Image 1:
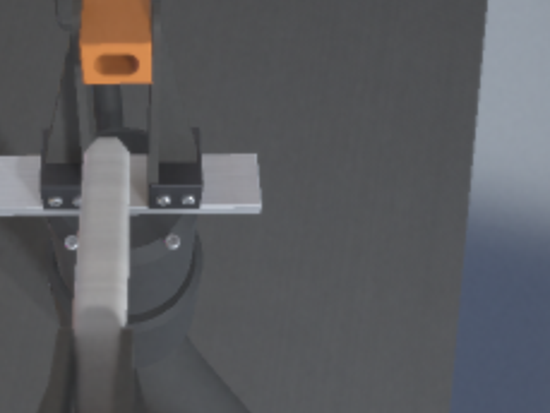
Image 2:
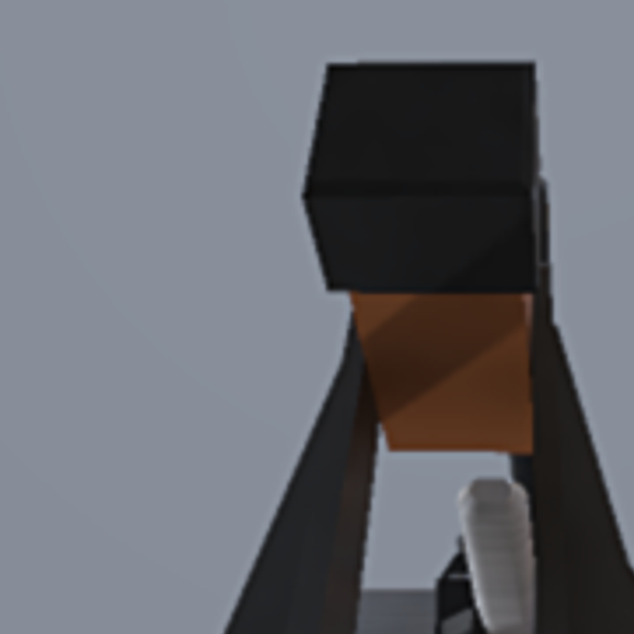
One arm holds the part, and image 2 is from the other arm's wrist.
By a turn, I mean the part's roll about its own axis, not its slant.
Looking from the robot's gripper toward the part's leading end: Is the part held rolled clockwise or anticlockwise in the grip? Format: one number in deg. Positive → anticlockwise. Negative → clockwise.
0
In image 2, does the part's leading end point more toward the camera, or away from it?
toward
